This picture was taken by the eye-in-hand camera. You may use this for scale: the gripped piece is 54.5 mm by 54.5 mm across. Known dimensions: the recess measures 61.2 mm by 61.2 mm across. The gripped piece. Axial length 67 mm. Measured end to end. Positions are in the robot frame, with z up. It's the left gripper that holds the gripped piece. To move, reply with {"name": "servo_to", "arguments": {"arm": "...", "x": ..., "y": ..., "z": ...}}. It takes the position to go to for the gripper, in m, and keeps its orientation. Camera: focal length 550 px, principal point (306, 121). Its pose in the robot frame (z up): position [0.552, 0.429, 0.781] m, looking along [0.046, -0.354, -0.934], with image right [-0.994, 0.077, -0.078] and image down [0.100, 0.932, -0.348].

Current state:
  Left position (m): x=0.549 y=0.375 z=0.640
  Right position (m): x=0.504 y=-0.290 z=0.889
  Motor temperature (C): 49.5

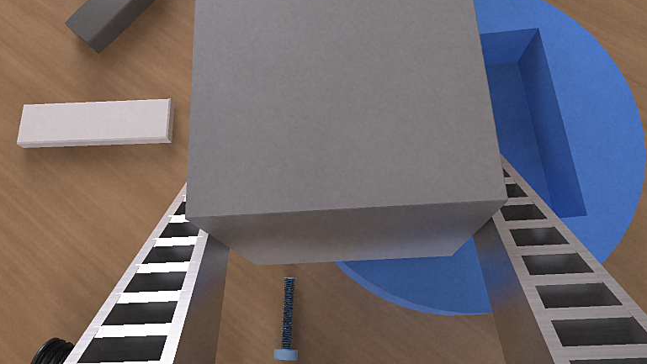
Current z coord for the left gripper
0.640

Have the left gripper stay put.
{"name": "servo_to", "arguments": {"arm": "left", "x": 0.549, "y": 0.375, "z": 0.640}}

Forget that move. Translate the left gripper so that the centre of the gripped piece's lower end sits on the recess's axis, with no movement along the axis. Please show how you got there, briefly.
Now at x=0.549 y=0.375 z=0.640
Move by x=-0.036 y=-0.010 z=0.000
x: 0.549 - 0.036 = 0.513
y: 0.375 - 0.010 = 0.365
z: 0.640 + 0.000 = 0.640
Answer: {"name": "servo_to", "arguments": {"arm": "left", "x": 0.513, "y": 0.365, "z": 0.640}}
